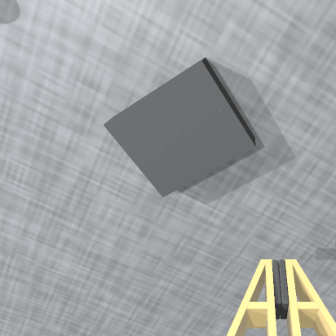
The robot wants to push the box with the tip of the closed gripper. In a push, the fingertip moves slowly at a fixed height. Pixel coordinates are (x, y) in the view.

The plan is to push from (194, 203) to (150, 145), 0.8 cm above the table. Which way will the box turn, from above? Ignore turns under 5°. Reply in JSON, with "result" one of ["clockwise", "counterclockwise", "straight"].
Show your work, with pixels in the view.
In the view, it goes mostly up.
The center of mass is at (182, 131).
The push's line passes left of the center of mass.
Pushing up, left of the center of mass, turns it clockwise.
Answer: {"result": "clockwise"}
